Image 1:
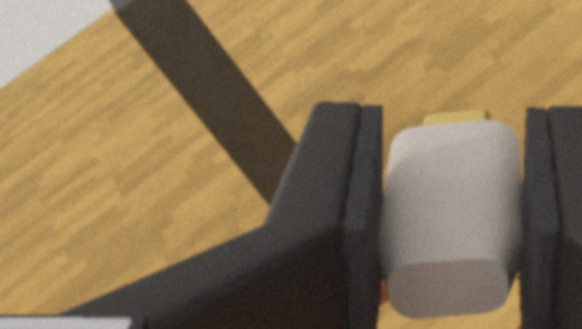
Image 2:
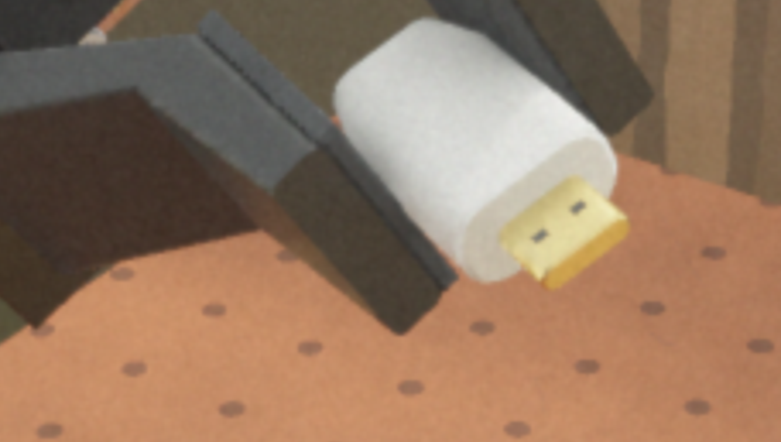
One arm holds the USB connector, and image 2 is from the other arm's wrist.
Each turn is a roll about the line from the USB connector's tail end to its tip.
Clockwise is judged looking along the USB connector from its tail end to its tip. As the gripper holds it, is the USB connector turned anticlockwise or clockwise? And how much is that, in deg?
Anticlockwise, 7.5 degrees

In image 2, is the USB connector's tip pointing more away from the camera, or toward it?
Toward

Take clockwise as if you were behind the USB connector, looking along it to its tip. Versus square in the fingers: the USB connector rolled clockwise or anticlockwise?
Anticlockwise
